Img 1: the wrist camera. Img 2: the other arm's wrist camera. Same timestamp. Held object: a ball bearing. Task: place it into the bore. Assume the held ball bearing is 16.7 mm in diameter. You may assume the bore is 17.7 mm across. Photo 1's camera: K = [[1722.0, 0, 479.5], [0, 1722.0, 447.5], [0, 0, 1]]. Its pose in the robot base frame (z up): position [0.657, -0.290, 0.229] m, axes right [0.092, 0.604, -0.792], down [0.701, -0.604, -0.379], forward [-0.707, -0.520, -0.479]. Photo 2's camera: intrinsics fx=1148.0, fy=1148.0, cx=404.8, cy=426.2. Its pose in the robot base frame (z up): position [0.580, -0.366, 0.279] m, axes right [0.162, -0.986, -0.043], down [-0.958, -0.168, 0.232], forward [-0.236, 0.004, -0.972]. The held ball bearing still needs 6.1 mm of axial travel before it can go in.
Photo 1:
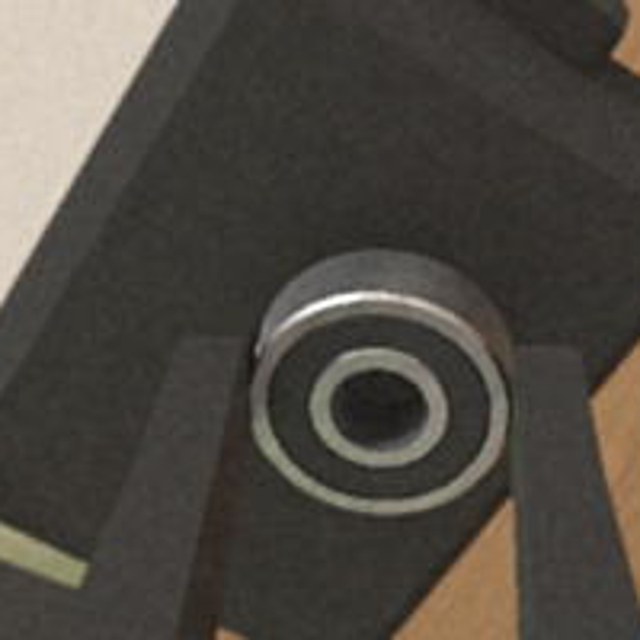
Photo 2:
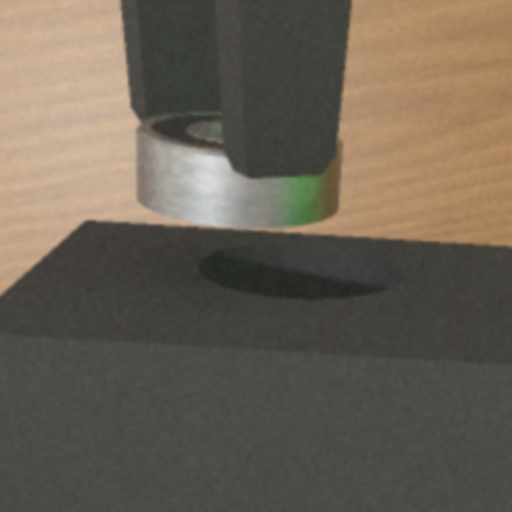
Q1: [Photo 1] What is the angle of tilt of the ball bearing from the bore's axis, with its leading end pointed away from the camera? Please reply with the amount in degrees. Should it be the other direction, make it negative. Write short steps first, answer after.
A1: If it were straight, the ball bearing would be seen about 32° from end-on
It's seen about 33° from end-on
Its rear end leans 33 - 32 = 1° away from the camera, so its leading end points toward the camera
Final answer: -1

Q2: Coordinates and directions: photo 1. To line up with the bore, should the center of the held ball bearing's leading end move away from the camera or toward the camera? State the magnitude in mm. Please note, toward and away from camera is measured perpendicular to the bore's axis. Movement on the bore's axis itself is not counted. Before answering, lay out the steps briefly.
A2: Photo 1: leading end at (386, 362), bore at (371, 382)
Photo 2: leading end at (238, 199), bore at (301, 268)
Let g be the gap along the axis, d the offset away from photo 1's camera, and s the offset to the right in photo 1
s ≈ 0.9 mm
In photo 1 it looks -1.3 mm out along the axis: 0.54 g + 0.84 d - 0.01 s = -1.3
In photo 2 it looks 5.5 mm out along the axis: 0.96 g + 0.11 d + 0.25 s = 5.5
Solving: g = 6.1 mm, d = -5.5 mm
Final answer: 5.5 mm away

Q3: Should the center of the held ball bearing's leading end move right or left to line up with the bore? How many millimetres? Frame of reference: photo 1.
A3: 0.9 mm left
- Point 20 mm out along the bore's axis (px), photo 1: (358, 559)
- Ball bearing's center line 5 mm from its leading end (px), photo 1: (379, 405)
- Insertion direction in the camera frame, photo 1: [-0.01, -0.57, 0.82]
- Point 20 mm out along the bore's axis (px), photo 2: (307, 26)
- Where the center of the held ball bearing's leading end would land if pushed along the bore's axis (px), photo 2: (238, 270)
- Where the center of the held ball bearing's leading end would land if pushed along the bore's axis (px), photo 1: (389, 315)
